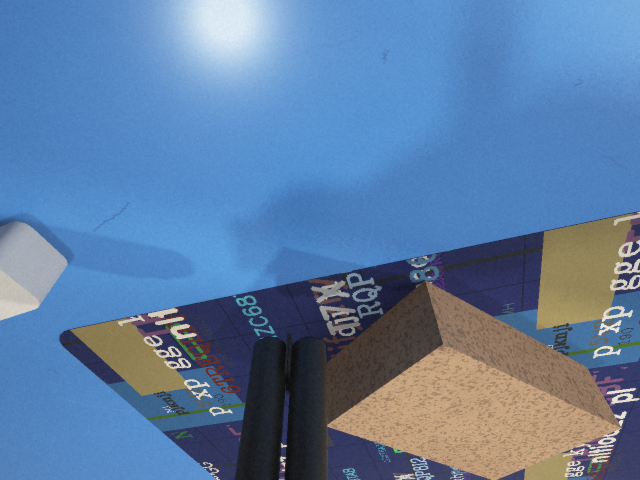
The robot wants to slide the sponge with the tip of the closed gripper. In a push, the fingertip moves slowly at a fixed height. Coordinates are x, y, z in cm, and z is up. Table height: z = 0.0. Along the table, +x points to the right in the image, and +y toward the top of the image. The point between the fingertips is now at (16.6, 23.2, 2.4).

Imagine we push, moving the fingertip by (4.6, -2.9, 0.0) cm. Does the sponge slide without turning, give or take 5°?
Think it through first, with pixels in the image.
The push goes from (290, 345) to (412, 390).
In the image, it goes mostly right.
The center of mass is at (464, 394). Projected to the push's height, it's at (471, 417).
The push's line passes through the center of mass.
Pushing right, through the center of mass, slides it with almost no turn.
Answer: Yes.
